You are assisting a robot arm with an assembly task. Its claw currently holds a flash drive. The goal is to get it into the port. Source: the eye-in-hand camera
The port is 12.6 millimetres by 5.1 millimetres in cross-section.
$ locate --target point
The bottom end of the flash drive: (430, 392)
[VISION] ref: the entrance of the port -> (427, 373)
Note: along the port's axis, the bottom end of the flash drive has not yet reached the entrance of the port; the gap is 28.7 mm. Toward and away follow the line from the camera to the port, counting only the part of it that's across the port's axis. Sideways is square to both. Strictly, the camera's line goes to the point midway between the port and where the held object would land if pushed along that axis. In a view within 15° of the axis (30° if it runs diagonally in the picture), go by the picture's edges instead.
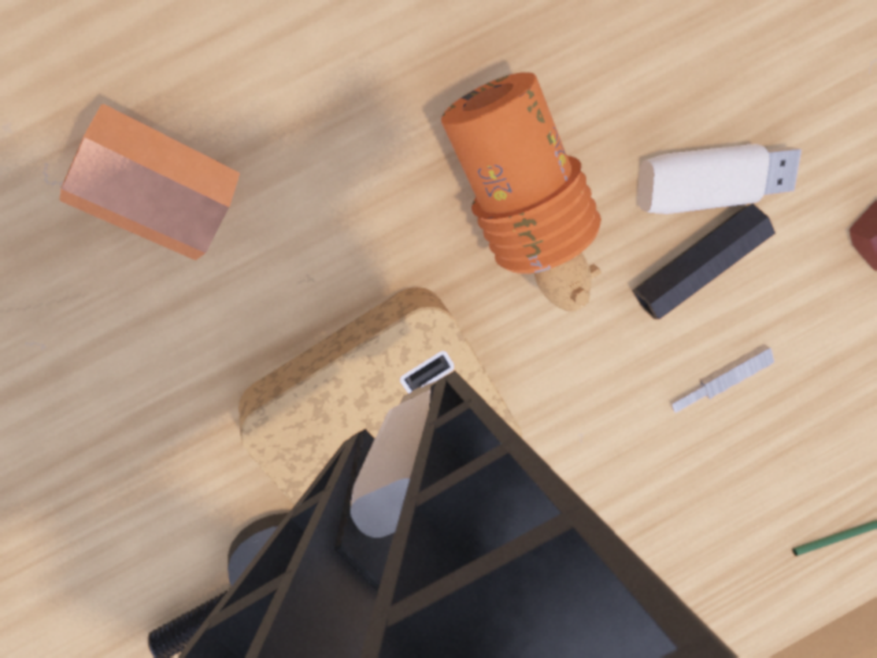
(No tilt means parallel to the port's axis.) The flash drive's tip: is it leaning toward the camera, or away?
away
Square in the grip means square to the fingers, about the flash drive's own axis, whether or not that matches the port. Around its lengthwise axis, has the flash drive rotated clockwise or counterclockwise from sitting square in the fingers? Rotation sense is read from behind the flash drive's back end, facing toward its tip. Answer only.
Clockwise
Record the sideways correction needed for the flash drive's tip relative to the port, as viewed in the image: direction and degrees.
Left, 17°
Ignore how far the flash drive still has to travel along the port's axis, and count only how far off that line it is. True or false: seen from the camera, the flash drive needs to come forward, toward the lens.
False
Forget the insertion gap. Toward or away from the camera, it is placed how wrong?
Too much toward the camera
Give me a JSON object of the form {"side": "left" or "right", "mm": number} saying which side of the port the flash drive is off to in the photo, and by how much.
{"side": "left", "mm": 1.6}
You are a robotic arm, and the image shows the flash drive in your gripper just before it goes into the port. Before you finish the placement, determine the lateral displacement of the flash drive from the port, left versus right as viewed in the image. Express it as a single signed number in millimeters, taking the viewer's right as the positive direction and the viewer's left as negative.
-1.6 mm
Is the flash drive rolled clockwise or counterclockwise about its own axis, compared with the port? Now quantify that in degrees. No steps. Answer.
0°
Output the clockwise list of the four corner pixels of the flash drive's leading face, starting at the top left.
(402, 395), (449, 373), (458, 390), (412, 412)
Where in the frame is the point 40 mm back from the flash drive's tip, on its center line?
(399, 486)
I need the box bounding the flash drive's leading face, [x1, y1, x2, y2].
[402, 373, 458, 412]
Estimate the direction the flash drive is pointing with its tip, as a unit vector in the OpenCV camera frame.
[0.12, -0.31, 0.94]
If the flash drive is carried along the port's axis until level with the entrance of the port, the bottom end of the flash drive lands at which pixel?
(401, 338)
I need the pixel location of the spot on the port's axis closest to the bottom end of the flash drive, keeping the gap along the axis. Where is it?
(458, 430)
